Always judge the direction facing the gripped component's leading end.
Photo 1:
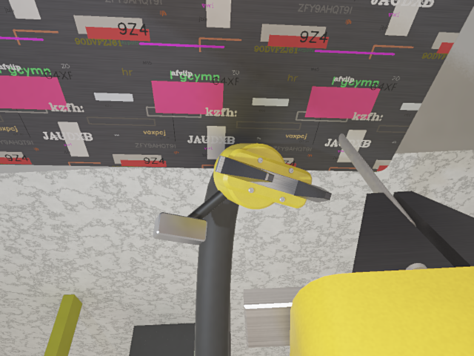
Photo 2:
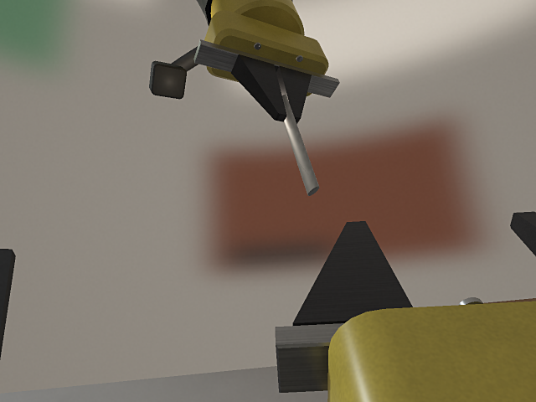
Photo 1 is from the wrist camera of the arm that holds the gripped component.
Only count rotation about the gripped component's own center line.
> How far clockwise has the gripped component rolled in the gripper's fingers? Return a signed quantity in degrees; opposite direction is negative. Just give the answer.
+13
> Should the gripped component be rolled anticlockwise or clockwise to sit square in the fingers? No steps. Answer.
Anticlockwise
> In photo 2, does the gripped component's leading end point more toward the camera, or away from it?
Toward
